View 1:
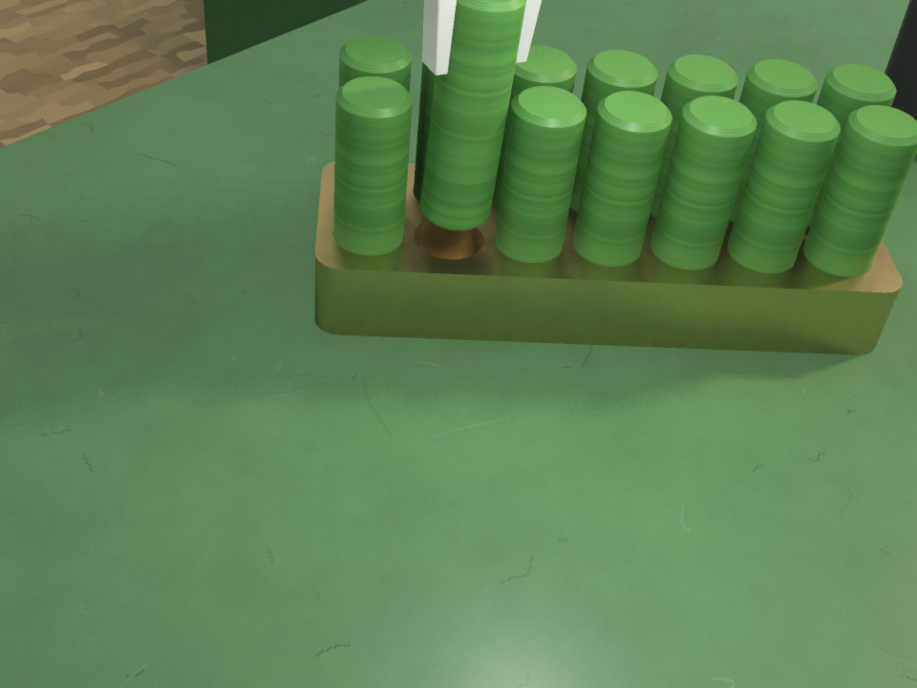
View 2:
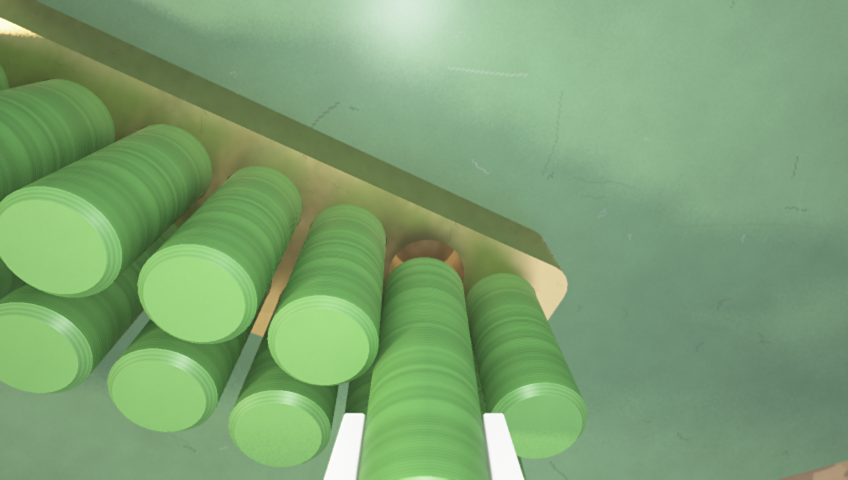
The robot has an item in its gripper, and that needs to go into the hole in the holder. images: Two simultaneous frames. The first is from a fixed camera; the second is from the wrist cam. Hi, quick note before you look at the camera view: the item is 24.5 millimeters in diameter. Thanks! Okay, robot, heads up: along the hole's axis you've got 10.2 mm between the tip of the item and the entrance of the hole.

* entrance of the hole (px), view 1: (448, 237)
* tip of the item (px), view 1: (454, 213)
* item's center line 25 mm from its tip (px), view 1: (463, 151)
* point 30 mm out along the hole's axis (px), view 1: (455, 165)
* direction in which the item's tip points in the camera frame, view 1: [-0.12, 0.75, 0.66]
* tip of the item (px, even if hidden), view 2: (424, 289)
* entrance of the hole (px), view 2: (426, 274)
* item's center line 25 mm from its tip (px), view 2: (424, 336)
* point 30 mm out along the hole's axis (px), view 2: (431, 325)
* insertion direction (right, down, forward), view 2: [-0.04, -0.42, 0.91]
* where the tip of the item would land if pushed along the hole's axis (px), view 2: (422, 274)
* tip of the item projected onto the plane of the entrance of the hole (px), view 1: (452, 236)
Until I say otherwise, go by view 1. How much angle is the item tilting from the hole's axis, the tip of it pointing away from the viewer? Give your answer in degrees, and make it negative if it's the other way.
-1
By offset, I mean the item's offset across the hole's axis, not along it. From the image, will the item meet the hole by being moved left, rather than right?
Yes
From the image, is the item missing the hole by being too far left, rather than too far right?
No
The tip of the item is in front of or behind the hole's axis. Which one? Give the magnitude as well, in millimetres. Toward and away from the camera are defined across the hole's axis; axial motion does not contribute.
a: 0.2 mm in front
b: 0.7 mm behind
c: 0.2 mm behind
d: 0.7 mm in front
b
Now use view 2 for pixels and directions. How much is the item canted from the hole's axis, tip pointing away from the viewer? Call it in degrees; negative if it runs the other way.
1
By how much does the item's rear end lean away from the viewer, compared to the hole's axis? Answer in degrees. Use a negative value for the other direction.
-1
